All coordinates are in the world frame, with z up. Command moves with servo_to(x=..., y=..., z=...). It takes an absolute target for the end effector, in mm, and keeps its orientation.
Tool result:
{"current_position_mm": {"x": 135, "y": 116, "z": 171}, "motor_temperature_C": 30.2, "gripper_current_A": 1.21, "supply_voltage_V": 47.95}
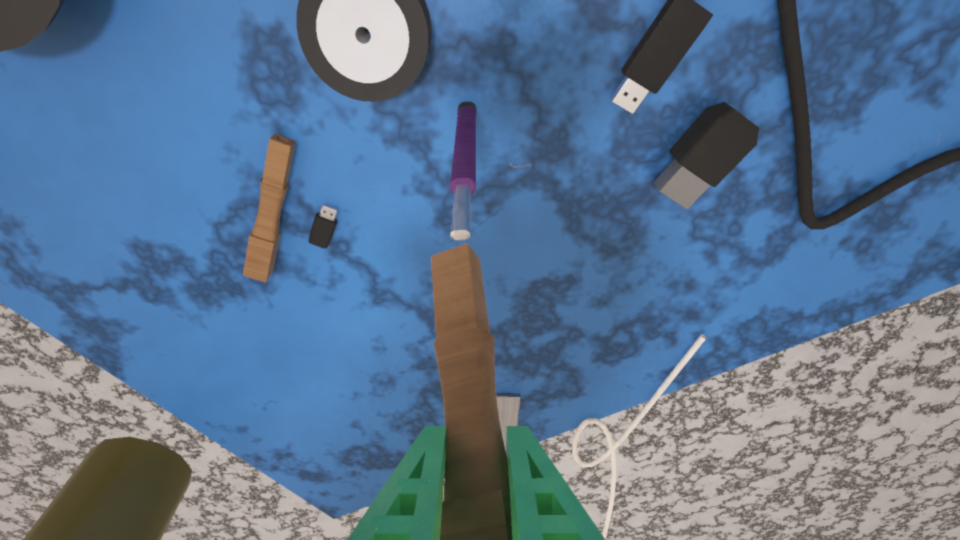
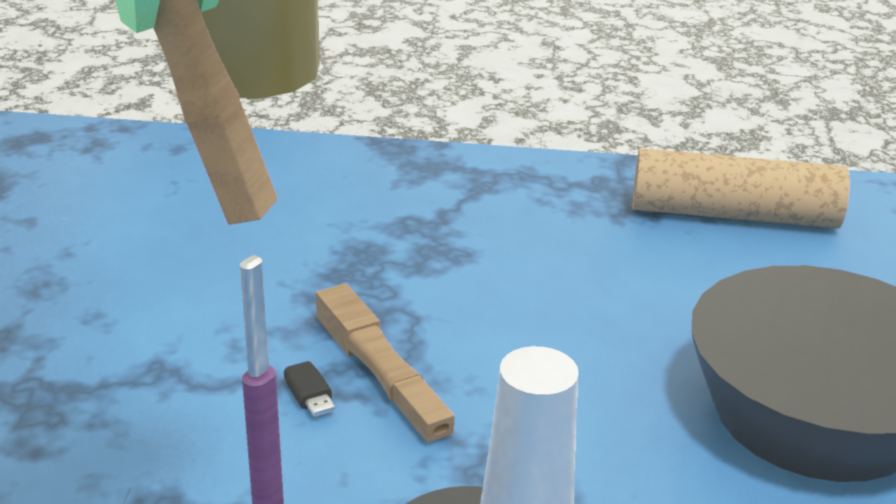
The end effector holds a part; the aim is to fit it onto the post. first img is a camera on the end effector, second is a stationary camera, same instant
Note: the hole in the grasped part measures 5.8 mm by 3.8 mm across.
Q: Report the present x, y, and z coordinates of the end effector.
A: {"x": 135, "y": 116, "z": 171}

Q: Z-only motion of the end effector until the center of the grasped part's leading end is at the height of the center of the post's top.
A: servo_to(x=135, y=116, z=159)

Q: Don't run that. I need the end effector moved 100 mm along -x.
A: servo_to(x=35, y=116, z=171)
